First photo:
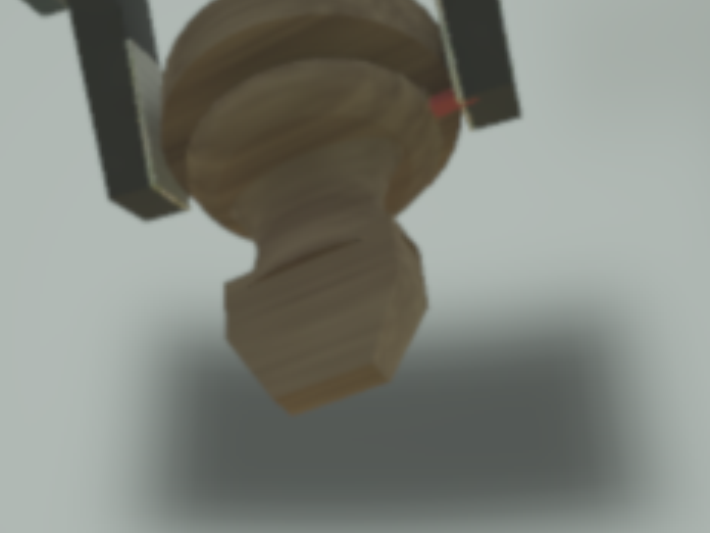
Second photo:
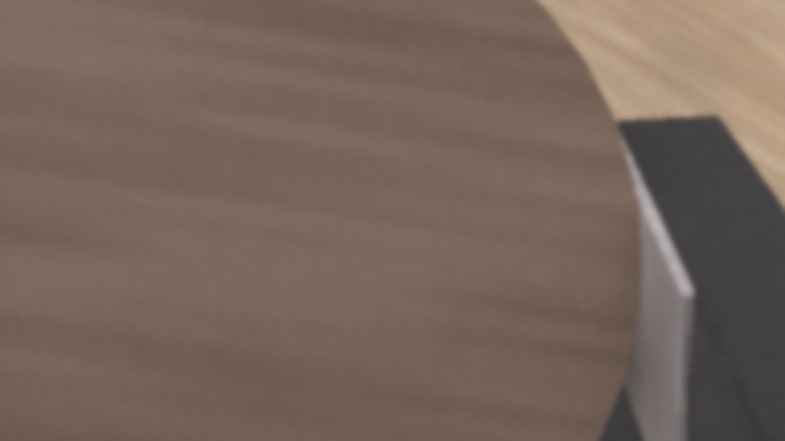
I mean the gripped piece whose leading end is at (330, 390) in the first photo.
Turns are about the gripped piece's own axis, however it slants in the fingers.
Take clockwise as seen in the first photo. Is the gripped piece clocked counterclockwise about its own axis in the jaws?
yes
